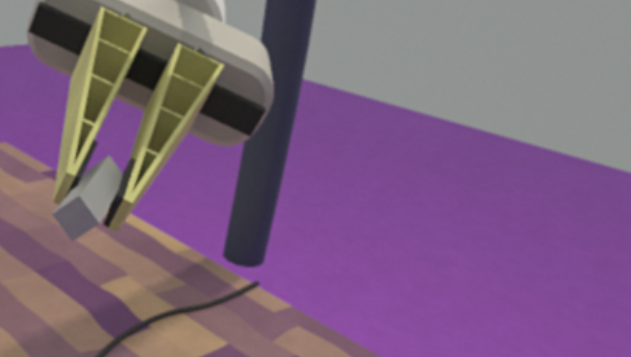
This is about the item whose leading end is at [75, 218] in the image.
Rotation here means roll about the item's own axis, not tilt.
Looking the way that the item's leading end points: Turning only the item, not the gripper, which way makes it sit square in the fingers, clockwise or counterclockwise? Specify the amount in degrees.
clockwise, 29 degrees
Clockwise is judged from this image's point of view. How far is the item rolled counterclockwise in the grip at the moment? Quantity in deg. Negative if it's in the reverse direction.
-29
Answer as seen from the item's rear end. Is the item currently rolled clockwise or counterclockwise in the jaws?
counterclockwise
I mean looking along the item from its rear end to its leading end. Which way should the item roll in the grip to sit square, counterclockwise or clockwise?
clockwise
